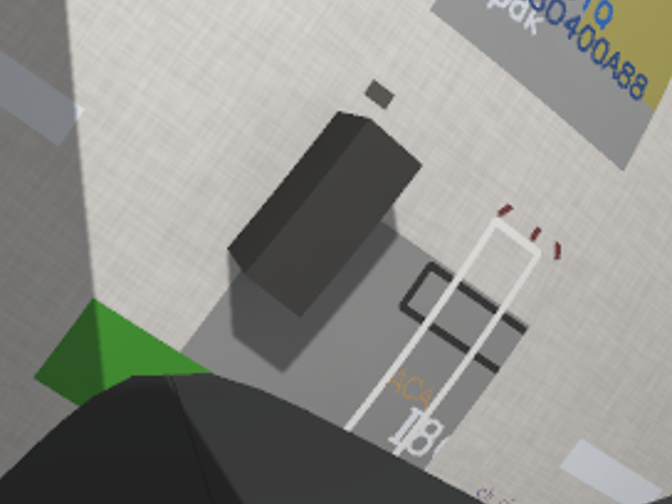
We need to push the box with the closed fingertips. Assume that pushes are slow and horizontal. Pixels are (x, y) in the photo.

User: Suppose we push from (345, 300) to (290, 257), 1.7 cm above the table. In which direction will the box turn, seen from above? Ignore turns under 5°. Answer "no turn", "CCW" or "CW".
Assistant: CW
